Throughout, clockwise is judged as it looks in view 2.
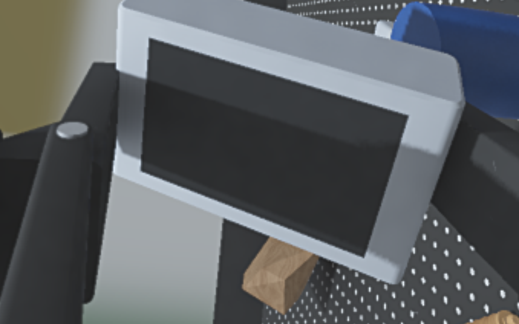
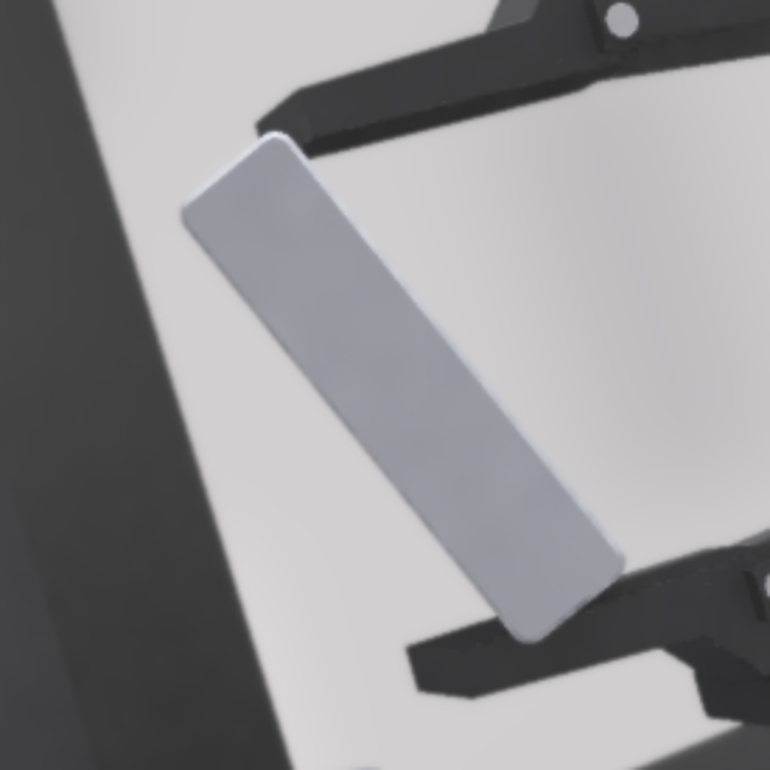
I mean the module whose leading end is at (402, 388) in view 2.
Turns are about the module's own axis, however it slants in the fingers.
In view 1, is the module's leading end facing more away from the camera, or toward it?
away
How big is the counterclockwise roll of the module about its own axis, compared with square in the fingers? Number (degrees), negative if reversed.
+22.9
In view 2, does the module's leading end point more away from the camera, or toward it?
toward
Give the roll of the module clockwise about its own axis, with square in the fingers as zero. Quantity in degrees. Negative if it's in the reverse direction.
-22.9
